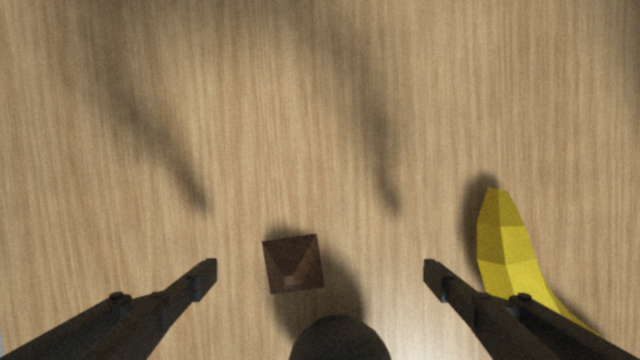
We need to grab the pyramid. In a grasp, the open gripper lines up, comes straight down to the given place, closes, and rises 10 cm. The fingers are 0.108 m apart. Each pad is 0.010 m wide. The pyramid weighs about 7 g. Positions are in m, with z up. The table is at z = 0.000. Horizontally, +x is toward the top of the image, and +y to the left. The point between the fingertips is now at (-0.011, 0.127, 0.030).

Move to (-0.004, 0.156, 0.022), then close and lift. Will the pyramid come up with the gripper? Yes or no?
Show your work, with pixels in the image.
Open fingertips: (172, 250) and (367, 251)
Their height above the table: 0.022 m
Way in: clear.
Between the pads: nothing. They close 0.006 m to the side of it.
Answer: No

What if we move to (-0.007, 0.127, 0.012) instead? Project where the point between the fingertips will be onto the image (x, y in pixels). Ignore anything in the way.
(320, 251)

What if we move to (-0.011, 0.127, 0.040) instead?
(320, 277)
